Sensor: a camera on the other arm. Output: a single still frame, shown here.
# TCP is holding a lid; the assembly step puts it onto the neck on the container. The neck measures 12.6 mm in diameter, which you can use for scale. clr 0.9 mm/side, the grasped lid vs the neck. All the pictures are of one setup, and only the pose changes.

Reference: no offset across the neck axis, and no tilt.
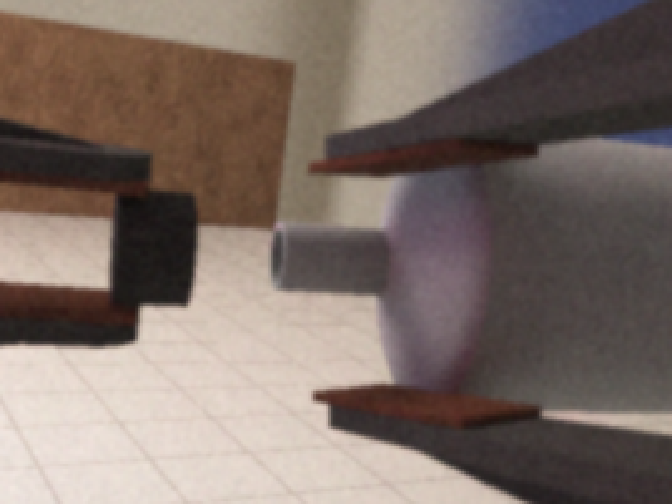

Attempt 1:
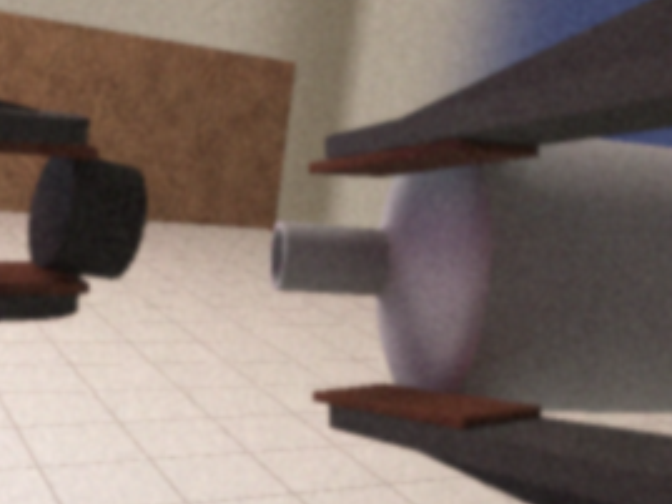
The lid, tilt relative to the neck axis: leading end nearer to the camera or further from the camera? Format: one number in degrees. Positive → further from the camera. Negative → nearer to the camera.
19.2
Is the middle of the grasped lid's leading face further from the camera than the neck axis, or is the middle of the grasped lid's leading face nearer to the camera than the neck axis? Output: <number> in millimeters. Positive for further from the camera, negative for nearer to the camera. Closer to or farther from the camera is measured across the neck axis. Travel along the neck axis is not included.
3
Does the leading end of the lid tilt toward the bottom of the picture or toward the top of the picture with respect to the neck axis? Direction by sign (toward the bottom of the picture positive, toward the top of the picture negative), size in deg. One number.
7.0

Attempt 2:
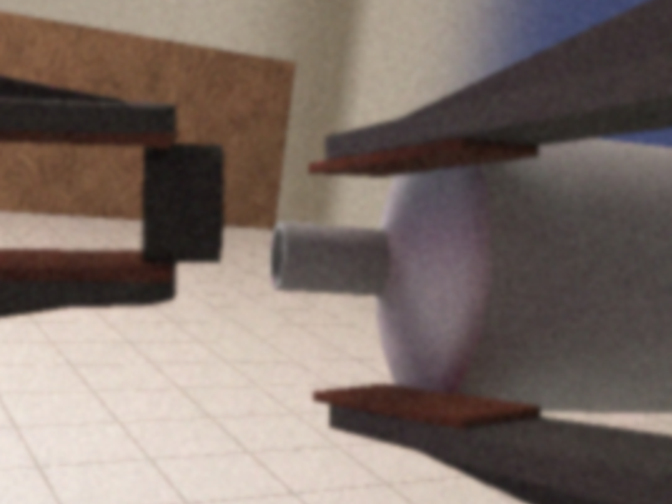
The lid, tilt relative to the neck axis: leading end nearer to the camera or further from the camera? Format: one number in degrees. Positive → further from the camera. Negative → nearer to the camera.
-5.9
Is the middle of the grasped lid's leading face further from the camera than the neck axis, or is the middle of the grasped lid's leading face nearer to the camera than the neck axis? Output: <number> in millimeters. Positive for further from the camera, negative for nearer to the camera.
-6
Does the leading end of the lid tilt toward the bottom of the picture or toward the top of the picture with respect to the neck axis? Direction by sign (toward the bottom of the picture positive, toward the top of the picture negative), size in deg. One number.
-2.6

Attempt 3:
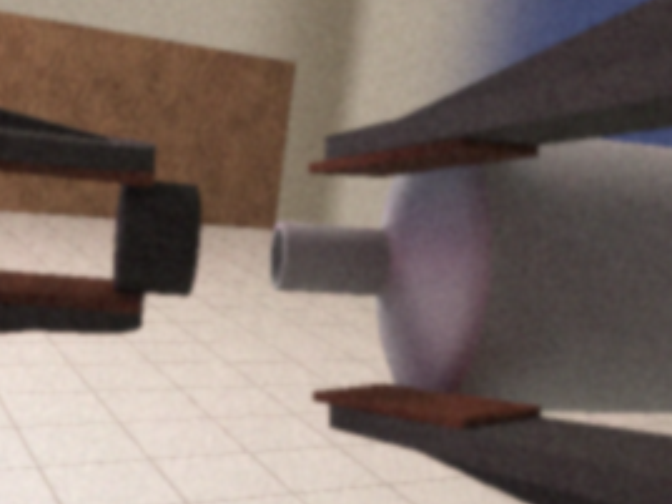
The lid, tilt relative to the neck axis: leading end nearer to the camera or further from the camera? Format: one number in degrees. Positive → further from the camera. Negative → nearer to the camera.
0.6
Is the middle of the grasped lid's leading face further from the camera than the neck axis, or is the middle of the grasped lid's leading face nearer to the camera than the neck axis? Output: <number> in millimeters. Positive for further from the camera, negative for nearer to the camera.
4
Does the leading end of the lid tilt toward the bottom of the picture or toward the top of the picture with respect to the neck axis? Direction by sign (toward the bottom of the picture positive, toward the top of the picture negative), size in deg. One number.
0.8

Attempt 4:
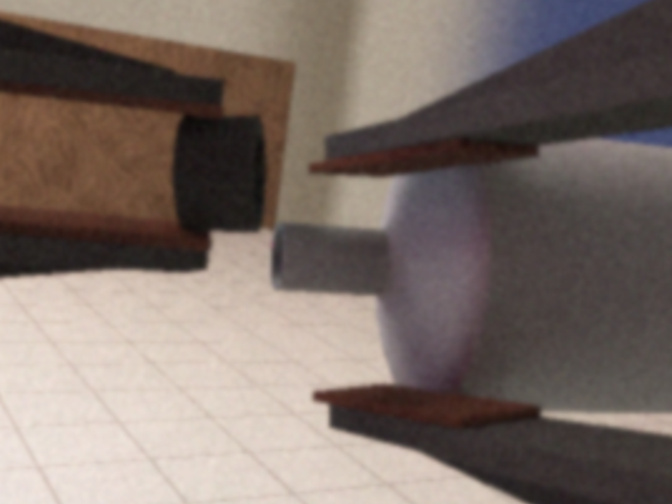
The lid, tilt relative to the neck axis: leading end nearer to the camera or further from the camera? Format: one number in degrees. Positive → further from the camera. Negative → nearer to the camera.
-19.2
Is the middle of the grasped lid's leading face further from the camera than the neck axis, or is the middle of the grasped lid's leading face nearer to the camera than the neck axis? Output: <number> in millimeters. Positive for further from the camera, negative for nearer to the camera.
-5
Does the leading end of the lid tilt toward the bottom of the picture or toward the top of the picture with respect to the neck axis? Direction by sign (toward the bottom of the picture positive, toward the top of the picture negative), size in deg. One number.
-3.0

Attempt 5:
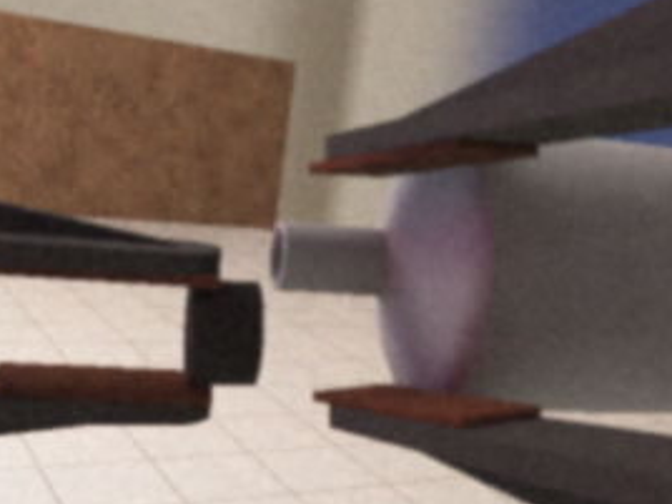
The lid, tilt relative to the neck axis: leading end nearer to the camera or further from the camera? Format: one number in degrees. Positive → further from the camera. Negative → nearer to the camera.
-2.4
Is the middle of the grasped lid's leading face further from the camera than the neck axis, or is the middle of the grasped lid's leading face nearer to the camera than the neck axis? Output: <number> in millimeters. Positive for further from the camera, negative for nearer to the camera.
12
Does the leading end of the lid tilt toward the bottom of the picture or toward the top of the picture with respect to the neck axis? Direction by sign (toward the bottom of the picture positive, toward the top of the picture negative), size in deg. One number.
-0.6

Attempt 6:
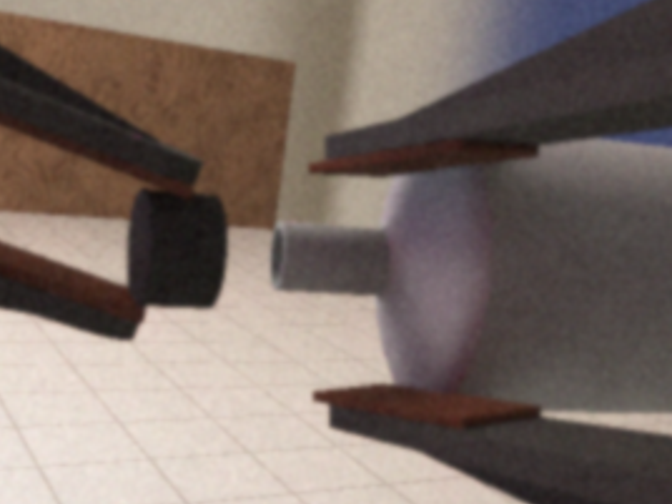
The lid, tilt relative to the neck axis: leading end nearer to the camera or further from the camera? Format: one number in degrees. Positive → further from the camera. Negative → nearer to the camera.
7.1
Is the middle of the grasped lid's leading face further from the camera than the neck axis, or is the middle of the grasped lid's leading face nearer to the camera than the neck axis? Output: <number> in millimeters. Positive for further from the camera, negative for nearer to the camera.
0
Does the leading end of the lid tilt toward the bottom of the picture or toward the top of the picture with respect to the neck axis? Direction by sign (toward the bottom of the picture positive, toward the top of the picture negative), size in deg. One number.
-0.2

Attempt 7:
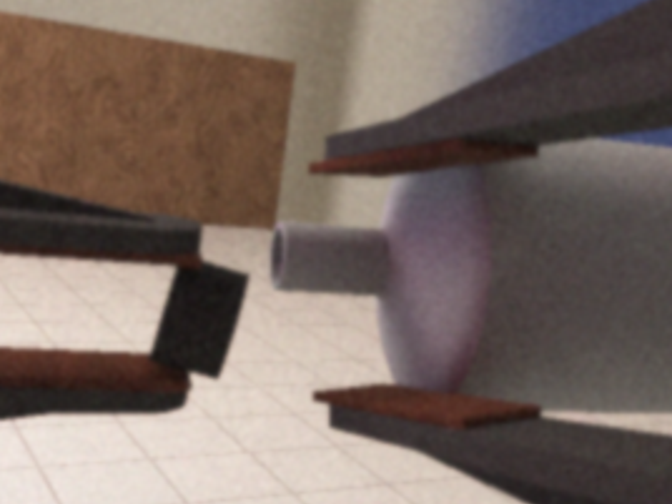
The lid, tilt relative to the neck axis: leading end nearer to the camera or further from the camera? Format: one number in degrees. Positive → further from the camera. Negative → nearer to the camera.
-7.6
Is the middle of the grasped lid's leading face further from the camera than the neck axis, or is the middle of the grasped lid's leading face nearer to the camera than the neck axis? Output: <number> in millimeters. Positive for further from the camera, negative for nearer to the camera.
4
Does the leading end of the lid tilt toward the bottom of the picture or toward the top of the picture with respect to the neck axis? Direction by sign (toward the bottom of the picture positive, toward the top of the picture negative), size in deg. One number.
13.6
